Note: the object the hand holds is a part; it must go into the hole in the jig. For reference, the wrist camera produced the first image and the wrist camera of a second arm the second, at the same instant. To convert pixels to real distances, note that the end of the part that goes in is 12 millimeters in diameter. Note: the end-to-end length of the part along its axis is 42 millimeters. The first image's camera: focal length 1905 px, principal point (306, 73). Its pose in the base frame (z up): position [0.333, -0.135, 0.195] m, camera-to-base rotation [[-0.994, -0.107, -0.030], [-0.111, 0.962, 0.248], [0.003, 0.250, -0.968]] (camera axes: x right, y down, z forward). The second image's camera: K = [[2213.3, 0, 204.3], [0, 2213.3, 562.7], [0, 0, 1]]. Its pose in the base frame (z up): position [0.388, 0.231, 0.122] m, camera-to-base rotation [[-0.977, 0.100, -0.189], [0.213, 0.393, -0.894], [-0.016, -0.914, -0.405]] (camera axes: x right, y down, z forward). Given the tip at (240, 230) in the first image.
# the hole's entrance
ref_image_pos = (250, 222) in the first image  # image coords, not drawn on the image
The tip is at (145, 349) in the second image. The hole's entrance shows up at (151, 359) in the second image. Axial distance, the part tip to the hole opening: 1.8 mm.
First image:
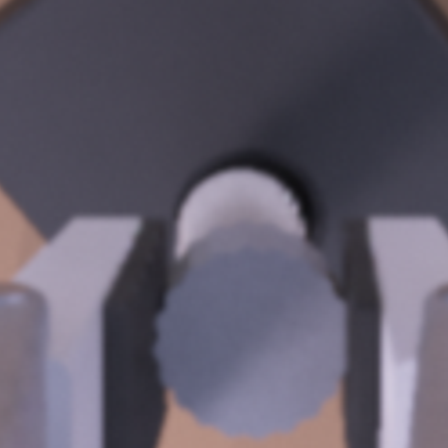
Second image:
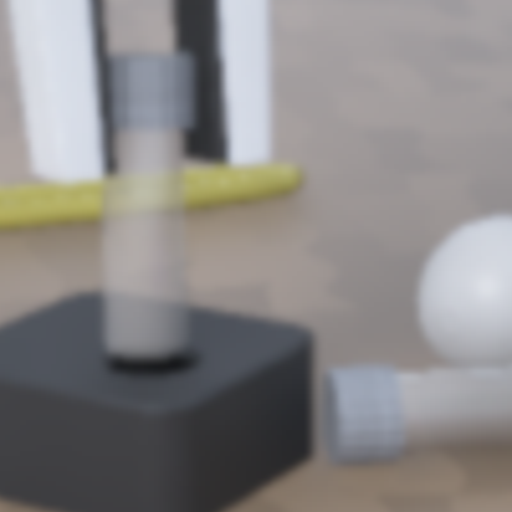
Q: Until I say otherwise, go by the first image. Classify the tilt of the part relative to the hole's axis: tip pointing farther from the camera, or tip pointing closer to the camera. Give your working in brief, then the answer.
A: If it were straight, the part would be seen about 19° from end-on
It's seen about 12° from end-on
Its rear end leans 19 - 12 = 7° closer to the camera, so its tip points farther from the camera
So: farther
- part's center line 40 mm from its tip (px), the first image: (252, 336)
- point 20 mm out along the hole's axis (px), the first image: (244, 296)
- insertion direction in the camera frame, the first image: [0.00, -0.25, 0.97]
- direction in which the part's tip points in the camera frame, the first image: [-0.06, -0.12, 0.99]
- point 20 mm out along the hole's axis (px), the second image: (148, 226)
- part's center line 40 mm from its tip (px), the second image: (142, 69)
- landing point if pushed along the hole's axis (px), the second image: (145, 360)
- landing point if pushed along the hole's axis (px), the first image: (240, 224)
